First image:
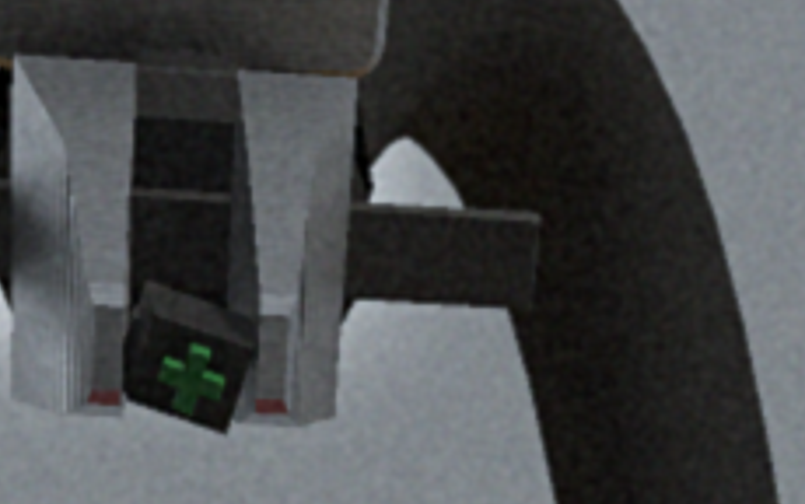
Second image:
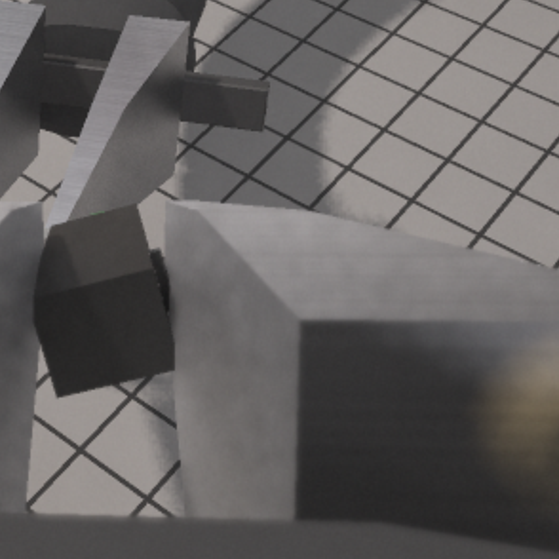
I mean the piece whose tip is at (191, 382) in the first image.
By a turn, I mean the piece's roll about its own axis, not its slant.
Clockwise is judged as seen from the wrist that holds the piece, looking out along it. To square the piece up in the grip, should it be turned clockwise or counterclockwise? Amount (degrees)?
15° clockwise

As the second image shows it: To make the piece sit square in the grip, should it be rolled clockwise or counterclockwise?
clockwise

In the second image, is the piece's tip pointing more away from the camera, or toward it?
away

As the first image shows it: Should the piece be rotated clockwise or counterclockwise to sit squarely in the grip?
counterclockwise
